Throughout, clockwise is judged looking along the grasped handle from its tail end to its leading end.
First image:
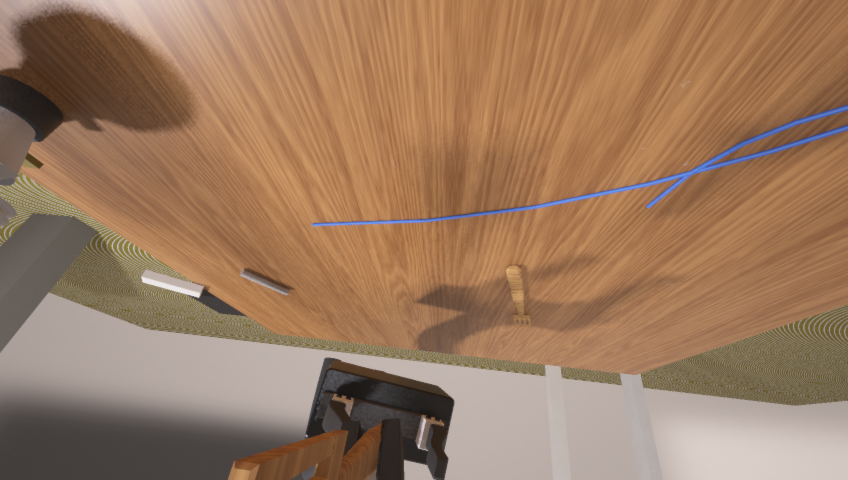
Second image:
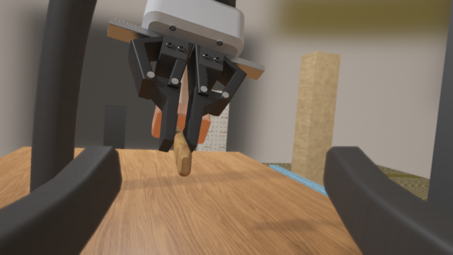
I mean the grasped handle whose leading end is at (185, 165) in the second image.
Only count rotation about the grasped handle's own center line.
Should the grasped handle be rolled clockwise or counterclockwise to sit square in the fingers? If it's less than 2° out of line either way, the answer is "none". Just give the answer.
Counterclockwise
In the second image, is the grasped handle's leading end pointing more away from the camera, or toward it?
Toward
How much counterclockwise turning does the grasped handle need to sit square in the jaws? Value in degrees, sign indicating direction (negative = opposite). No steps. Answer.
10.2
